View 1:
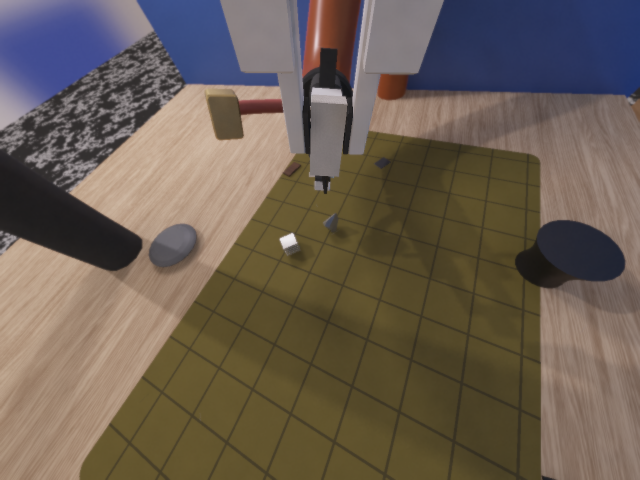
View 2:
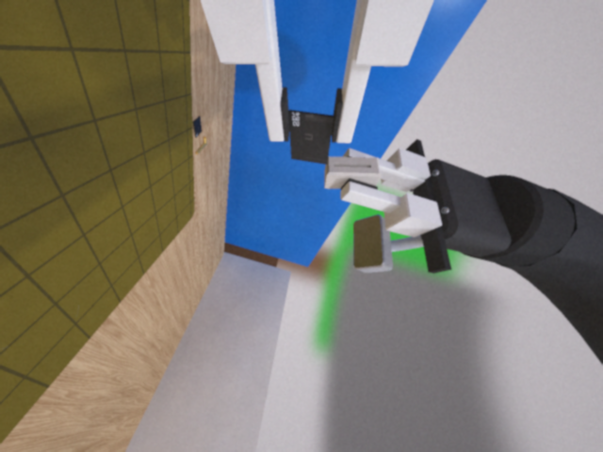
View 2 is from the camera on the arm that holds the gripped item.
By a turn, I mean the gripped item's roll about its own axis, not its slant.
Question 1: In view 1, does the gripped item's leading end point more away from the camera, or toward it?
Toward
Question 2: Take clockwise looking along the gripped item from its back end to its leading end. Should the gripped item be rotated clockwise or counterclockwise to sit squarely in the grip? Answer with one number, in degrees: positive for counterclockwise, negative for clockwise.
+10
